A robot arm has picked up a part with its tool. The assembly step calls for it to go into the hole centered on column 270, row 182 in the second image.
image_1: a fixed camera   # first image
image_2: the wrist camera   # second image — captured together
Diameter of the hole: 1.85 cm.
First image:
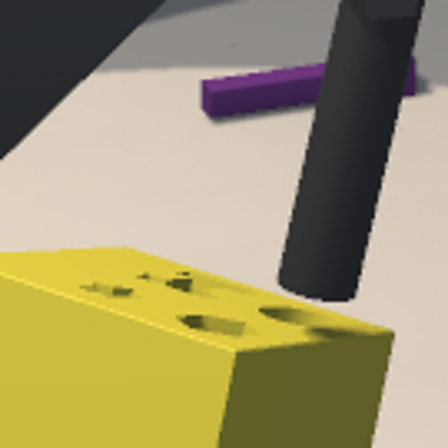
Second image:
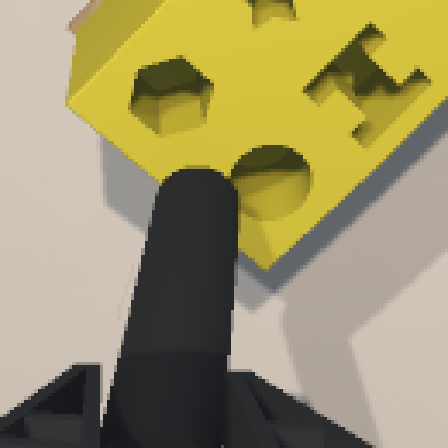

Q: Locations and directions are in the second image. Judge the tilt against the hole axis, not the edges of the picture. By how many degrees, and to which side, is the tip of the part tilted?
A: 6.7° to the right

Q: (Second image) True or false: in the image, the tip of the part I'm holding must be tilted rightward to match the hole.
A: False

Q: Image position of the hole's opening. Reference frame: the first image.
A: (299,316)

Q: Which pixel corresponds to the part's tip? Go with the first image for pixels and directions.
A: (316,287)

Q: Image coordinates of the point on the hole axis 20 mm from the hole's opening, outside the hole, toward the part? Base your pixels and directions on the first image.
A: (316,232)

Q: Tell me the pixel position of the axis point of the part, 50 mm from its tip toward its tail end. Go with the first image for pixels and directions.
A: (365,72)

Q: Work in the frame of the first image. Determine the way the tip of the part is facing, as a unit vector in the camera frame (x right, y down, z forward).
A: [-0.25, 0.95, 0.17]

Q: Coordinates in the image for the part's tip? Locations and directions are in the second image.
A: (197,204)

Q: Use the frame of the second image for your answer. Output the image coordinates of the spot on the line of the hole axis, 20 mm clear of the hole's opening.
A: (282,225)

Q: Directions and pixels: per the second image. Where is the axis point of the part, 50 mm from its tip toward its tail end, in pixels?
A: (177,339)

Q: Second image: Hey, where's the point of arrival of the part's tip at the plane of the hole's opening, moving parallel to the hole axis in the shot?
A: (194,183)

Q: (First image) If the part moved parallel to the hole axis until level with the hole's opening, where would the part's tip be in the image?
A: (307,333)

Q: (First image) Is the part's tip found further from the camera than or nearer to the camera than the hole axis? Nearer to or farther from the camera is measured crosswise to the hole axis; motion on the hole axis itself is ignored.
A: nearer

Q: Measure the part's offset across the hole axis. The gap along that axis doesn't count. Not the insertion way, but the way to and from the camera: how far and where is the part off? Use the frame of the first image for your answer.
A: 16.3 mm too close to the camera
